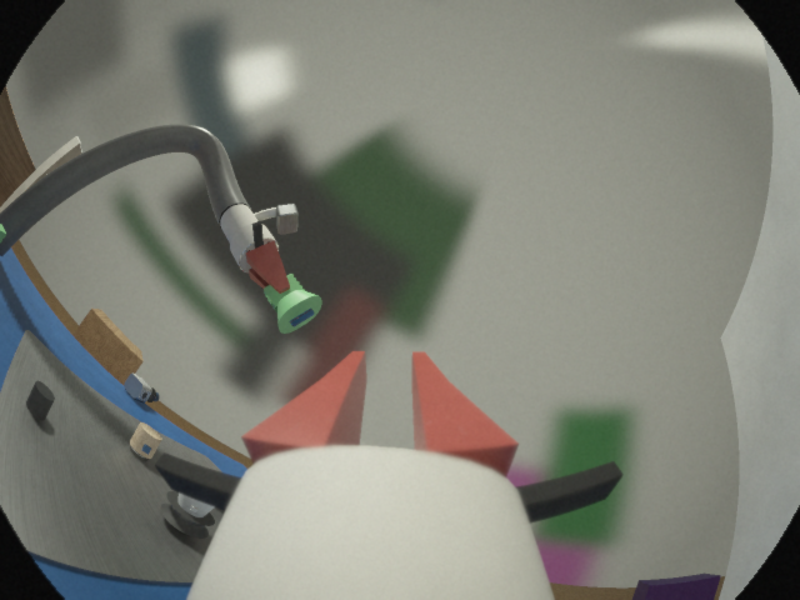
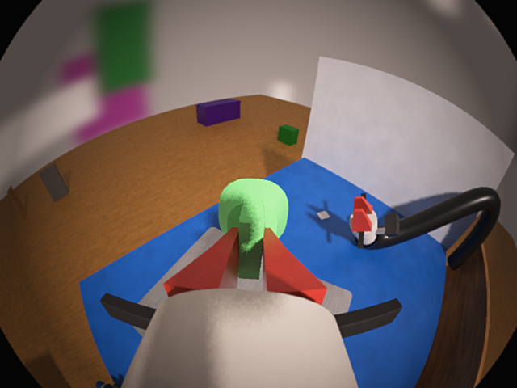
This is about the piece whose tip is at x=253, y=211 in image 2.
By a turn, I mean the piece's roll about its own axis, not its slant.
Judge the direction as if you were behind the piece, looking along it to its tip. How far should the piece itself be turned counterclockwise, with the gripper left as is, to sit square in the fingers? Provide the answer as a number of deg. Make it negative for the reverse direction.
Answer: +4
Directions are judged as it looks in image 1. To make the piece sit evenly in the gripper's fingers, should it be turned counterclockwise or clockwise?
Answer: clockwise
